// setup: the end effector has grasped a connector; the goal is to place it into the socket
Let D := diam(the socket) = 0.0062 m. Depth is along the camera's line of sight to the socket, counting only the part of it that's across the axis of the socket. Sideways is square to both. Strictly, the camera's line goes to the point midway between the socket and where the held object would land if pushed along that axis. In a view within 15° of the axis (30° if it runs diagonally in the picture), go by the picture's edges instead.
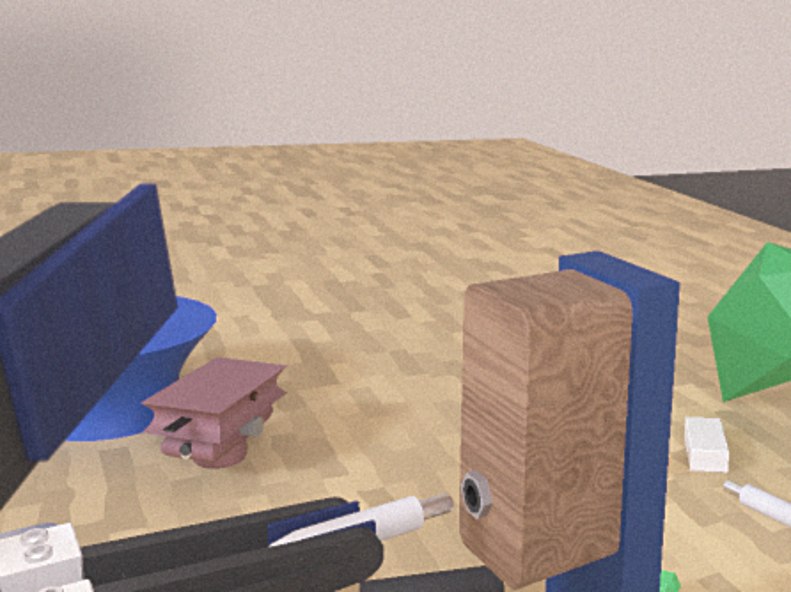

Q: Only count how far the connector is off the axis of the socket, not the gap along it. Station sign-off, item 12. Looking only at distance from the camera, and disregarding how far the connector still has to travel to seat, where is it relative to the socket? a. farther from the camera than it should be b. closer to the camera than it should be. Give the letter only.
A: a
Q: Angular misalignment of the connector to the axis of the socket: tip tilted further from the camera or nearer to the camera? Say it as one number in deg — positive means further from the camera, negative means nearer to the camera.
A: 3
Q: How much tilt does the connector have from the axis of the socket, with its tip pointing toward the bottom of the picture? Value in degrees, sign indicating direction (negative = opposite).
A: -1
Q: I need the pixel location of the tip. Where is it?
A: (449, 501)
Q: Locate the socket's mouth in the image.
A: (471, 495)
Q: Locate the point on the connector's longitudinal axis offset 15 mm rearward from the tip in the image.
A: (402, 516)
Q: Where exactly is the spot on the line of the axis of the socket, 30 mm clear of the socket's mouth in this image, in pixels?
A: (372, 525)
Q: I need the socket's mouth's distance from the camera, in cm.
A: 29.8 cm
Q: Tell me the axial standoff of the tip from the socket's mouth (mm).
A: 4.4
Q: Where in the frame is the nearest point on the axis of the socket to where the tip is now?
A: (458, 499)
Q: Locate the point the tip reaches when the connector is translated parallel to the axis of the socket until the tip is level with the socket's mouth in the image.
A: (463, 497)
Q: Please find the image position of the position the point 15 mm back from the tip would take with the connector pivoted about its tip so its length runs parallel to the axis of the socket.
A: (401, 516)
